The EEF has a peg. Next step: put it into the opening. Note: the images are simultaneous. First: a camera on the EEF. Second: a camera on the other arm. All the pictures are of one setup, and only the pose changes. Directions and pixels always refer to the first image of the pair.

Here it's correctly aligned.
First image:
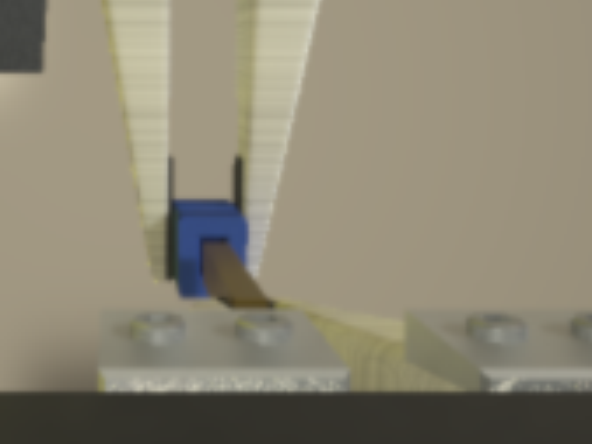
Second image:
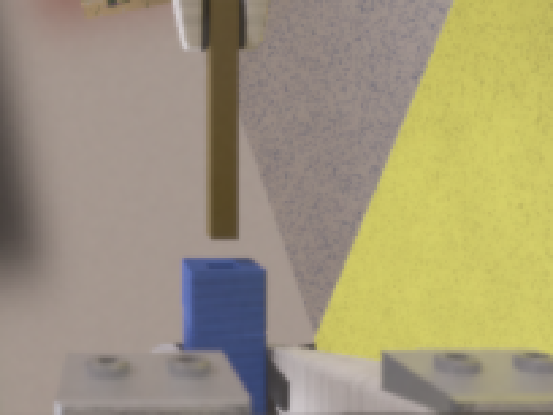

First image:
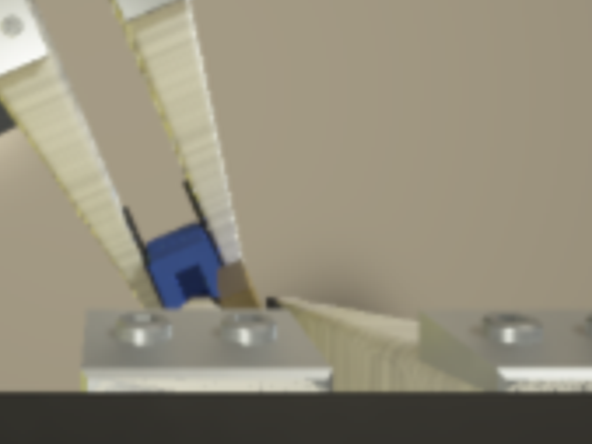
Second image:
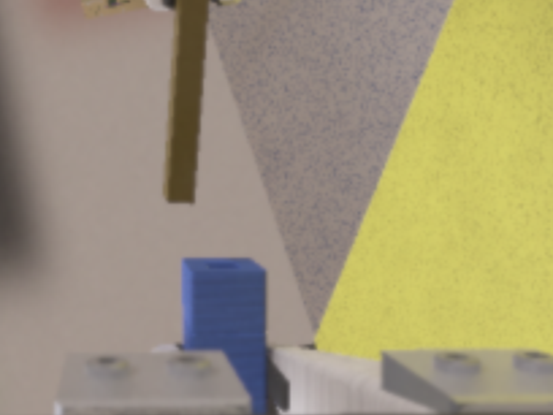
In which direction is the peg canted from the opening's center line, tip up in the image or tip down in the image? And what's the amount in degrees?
Down, 5°
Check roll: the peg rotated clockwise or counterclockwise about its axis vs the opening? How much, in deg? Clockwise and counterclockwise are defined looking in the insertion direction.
Counterclockwise, 2°
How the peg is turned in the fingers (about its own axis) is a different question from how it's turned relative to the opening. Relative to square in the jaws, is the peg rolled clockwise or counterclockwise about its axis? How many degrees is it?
Counterclockwise, 25°
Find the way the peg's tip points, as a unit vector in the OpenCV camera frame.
[0.10, 0.08, 0.99]

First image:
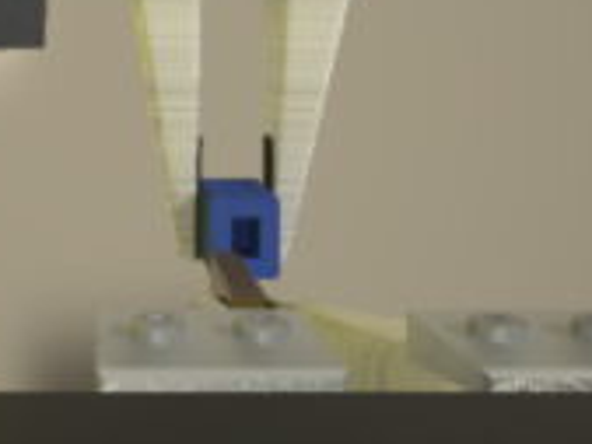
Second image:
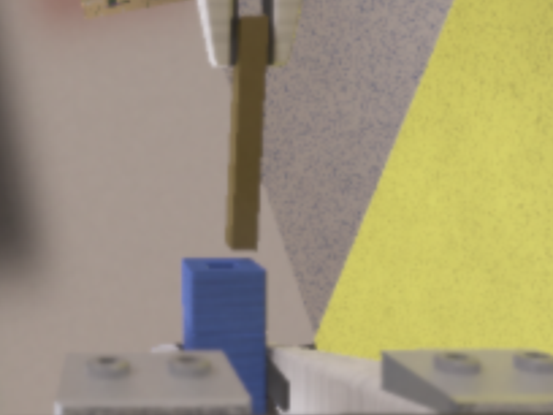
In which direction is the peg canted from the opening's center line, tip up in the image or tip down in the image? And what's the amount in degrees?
Down, 4°
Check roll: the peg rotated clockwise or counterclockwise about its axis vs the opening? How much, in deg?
0°
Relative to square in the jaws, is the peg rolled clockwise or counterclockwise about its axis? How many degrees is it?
0°
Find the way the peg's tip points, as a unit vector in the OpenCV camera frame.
[0.02, 0.02, 1.00]

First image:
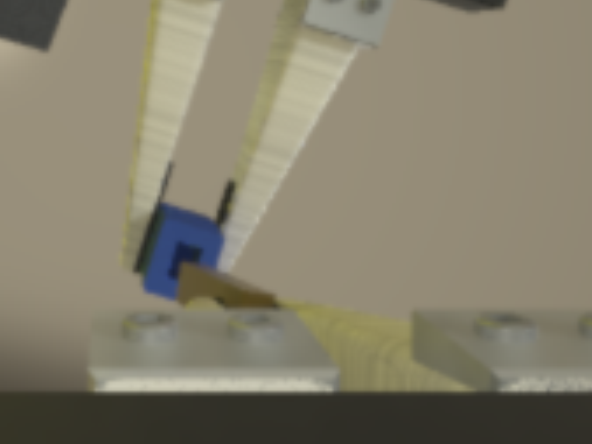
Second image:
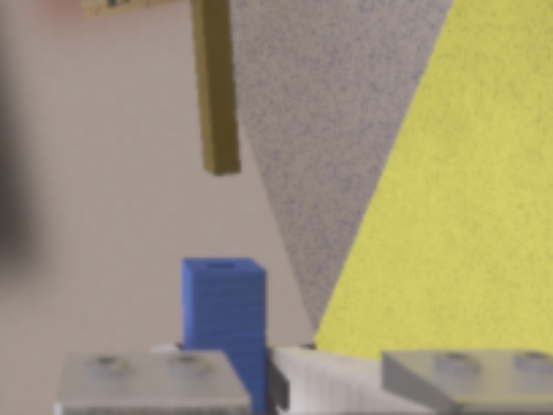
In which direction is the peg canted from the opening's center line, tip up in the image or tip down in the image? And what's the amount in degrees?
Down, 6°
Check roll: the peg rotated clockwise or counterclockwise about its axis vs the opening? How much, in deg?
Counterclockwise, 8°
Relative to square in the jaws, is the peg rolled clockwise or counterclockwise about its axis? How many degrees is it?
Clockwise, 9°
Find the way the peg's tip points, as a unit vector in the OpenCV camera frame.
[-0.14, 0.08, 0.99]

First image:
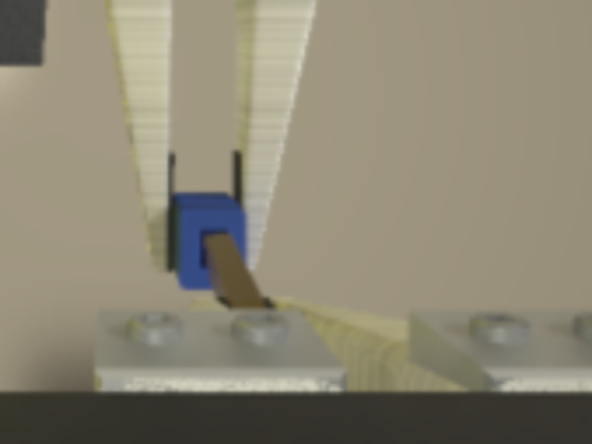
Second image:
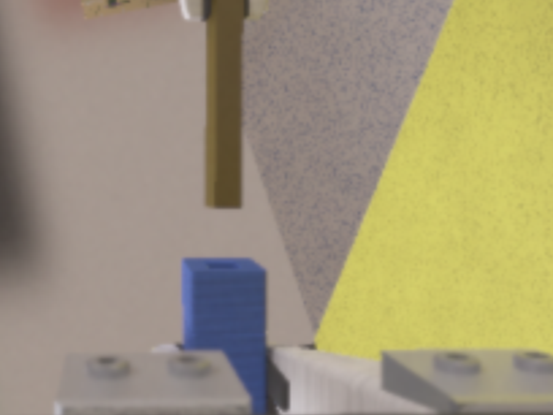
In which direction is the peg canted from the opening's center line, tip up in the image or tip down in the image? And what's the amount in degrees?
Up, 3°
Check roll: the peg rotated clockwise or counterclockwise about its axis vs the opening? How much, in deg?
Counterclockwise, 6°
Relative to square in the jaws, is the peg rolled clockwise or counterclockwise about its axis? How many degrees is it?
Counterclockwise, 6°
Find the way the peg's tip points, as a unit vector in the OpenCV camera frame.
[0.01, -0.07, 1.00]
